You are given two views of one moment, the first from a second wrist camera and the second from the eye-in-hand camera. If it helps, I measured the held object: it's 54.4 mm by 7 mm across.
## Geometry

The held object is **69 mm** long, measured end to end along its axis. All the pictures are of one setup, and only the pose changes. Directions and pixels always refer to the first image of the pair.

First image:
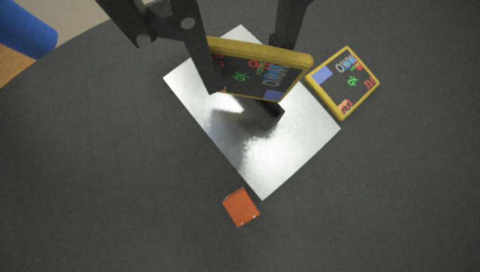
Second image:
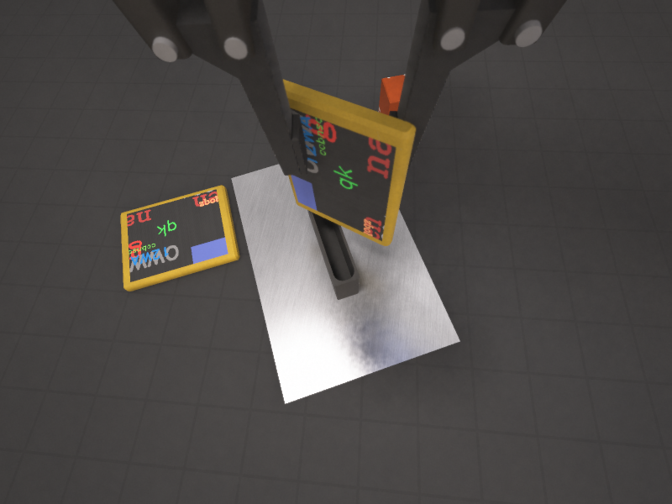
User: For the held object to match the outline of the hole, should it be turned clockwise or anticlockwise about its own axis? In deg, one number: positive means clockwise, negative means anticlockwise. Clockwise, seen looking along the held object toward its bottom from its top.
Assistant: 41.4
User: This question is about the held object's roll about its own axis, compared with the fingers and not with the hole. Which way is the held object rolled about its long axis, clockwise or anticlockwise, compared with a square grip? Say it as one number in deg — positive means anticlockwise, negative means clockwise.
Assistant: -30.8

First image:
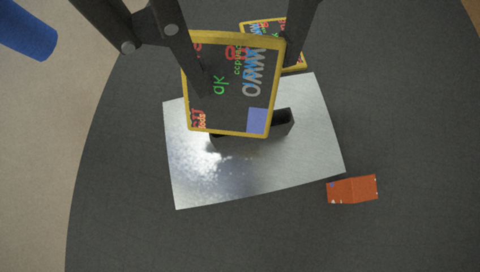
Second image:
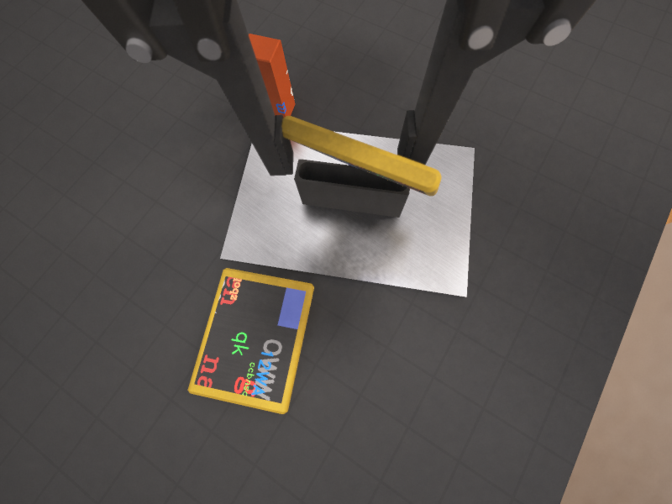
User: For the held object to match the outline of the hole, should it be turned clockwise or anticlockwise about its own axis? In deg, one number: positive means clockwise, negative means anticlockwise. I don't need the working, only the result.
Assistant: -16.6
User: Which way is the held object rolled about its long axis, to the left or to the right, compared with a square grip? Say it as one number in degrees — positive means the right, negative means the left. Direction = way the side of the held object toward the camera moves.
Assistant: -23.1

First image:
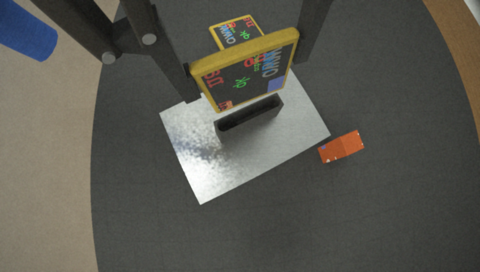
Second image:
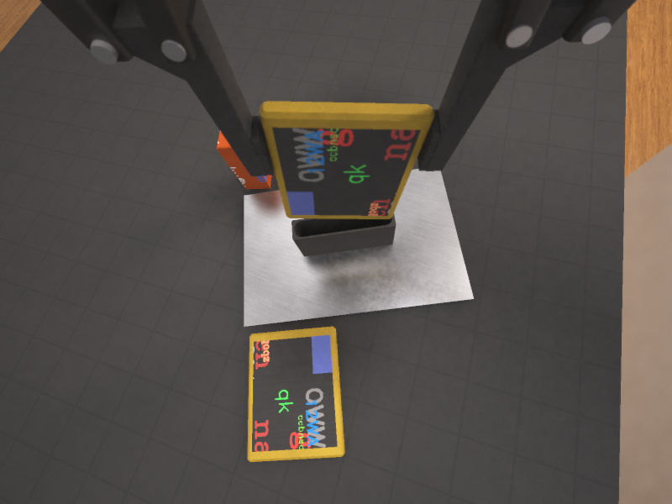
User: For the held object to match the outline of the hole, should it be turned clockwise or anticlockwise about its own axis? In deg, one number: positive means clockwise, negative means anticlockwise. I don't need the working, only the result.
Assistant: -5.6
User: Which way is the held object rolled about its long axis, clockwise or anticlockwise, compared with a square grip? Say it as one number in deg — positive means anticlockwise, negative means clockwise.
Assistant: -0.1

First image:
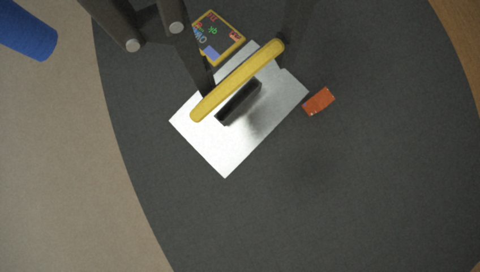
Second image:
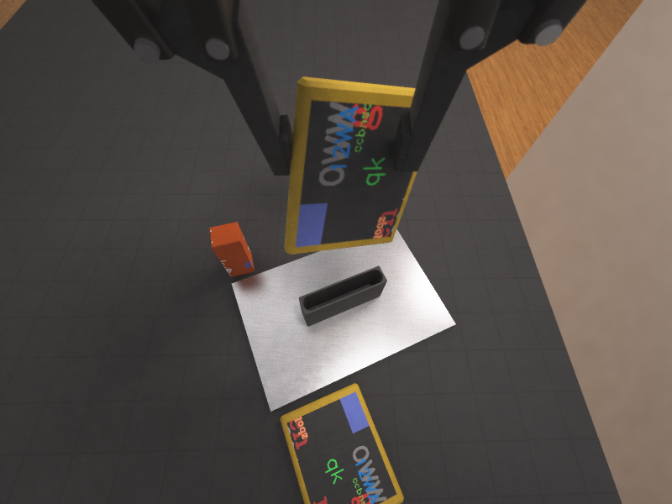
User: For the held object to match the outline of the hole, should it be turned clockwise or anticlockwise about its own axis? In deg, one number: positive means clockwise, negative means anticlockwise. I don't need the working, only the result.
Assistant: -4.7
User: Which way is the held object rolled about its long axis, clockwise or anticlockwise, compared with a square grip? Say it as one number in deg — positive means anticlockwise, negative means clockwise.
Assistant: 22.2

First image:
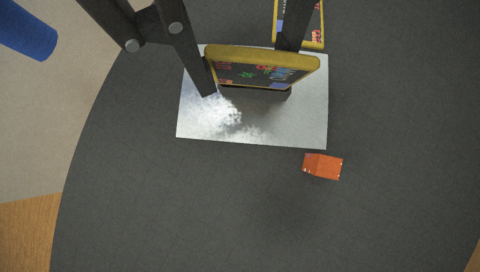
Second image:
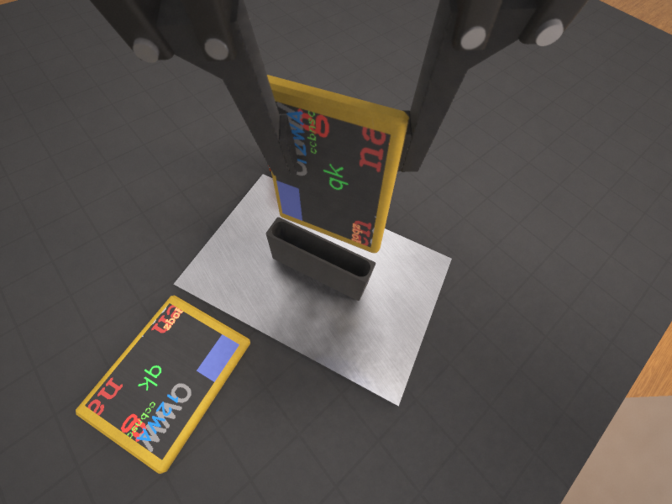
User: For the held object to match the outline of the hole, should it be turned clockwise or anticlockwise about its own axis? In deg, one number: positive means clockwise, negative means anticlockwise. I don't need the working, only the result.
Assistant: 0.2
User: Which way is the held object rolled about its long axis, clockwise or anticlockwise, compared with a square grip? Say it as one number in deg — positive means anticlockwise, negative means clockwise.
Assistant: -25.9

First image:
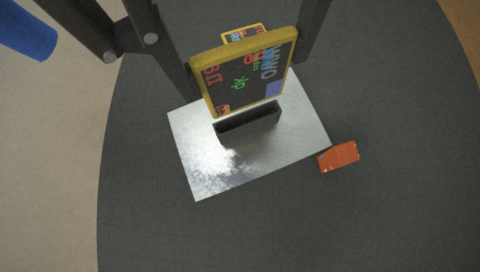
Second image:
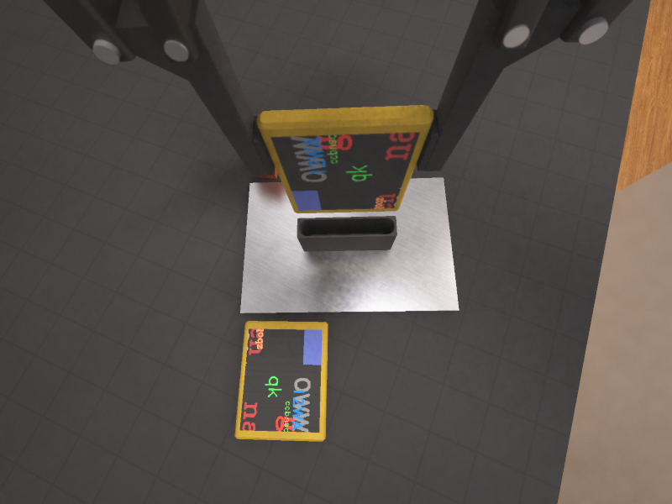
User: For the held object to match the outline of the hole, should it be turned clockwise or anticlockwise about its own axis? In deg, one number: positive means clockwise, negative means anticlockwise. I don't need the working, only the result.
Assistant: 0.0
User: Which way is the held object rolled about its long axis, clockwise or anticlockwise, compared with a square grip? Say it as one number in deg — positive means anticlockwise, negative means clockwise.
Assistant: 0.0
